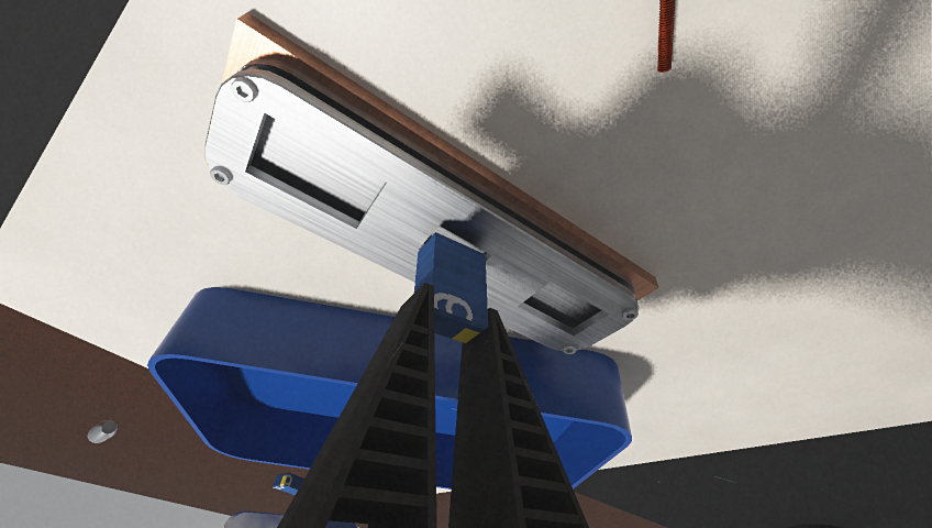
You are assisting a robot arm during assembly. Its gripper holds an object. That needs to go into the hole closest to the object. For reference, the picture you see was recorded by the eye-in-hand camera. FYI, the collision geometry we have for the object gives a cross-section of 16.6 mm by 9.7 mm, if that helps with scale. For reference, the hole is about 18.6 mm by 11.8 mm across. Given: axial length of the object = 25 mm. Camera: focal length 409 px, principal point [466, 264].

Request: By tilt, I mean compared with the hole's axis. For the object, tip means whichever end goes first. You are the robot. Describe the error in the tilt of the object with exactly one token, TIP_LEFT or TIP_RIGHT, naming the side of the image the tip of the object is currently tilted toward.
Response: TIP_LEFT
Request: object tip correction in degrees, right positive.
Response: 5.2
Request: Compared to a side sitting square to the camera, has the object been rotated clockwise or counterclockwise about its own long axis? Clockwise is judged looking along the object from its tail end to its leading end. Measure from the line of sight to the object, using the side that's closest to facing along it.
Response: clockwise
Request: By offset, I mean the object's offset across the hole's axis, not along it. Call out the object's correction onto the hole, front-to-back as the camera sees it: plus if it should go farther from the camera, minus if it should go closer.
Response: +3.1 mm
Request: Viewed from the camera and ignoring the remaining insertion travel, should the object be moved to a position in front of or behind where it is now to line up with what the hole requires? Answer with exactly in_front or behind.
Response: behind
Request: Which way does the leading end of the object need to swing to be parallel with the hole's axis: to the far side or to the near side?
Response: far side
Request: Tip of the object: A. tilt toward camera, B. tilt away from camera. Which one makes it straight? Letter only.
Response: B
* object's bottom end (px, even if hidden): [451, 251]
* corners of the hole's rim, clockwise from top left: [438, 225], [492, 255], [469, 276], [418, 249]
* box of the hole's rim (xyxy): [418, 225, 492, 276]
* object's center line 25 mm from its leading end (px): [449, 327]
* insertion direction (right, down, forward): [0.08, -0.71, 0.70]
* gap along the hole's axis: 0.29 cm
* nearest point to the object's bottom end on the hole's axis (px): [454, 259]
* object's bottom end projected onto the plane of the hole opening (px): [452, 244]
